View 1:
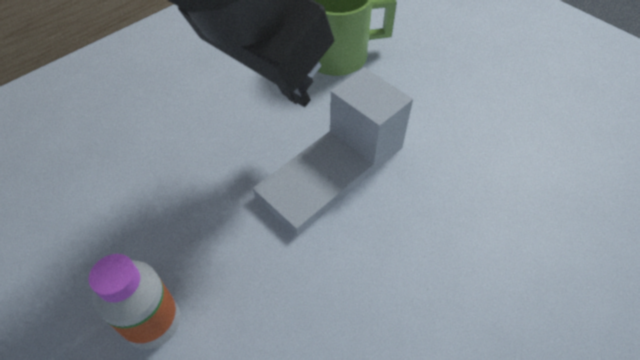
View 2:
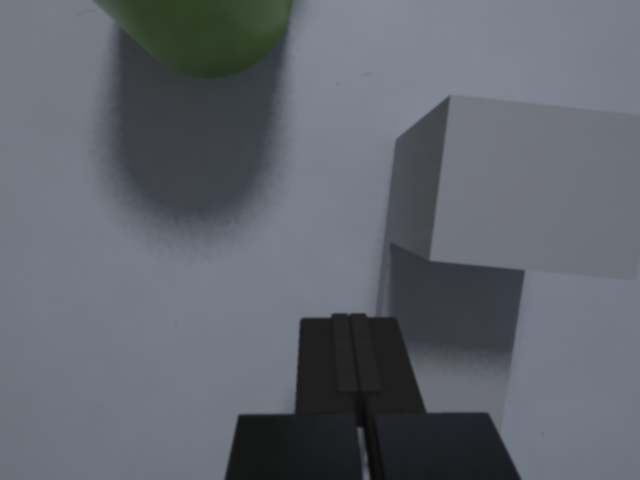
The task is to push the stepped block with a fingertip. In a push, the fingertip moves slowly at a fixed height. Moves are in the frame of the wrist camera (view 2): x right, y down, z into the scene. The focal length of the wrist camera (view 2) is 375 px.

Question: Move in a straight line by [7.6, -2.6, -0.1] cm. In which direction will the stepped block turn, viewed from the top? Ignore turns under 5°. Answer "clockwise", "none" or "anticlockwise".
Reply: none

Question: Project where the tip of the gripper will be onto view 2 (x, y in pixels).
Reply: [604, 244]

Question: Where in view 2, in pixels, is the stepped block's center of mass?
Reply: [470, 252]

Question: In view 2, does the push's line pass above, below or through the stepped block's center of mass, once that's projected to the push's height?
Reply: Through it
